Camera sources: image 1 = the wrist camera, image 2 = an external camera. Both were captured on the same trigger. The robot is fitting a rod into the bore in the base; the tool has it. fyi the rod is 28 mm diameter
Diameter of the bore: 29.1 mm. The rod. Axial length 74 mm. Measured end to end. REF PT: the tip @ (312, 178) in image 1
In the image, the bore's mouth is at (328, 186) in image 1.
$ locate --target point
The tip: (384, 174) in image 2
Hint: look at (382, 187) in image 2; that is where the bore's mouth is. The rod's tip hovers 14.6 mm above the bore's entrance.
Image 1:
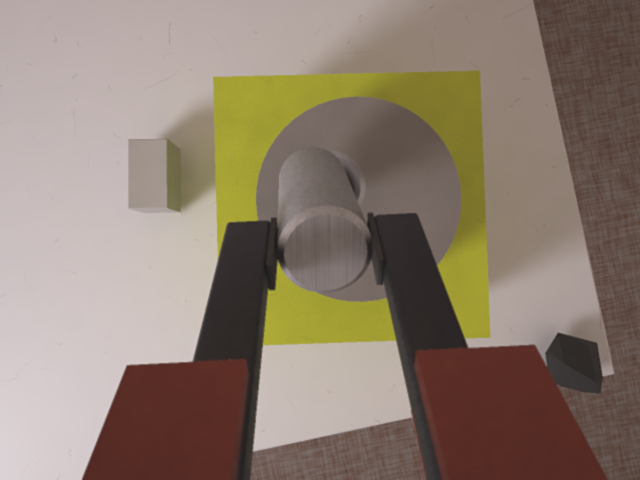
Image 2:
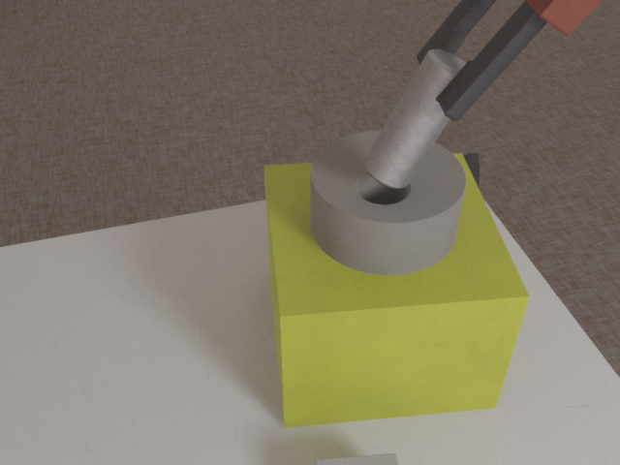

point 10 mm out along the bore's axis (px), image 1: (329, 183)
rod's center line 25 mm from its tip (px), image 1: (315, 198)
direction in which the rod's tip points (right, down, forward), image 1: [-0.07, -0.40, 0.91]
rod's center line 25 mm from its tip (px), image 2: (406, 139)
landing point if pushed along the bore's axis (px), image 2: (382, 195)
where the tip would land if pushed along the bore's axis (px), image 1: (312, 183)
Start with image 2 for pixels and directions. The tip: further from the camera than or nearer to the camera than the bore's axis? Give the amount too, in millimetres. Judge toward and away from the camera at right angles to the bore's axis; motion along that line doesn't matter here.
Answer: 7.7 mm nearer
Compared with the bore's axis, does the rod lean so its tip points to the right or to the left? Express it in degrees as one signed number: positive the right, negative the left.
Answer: -24
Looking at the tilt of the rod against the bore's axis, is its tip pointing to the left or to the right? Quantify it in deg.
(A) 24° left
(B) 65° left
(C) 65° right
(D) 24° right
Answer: A
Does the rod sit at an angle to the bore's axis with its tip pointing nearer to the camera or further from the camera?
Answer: nearer
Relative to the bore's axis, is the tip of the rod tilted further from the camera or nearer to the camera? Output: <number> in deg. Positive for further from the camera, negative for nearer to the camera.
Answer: -9
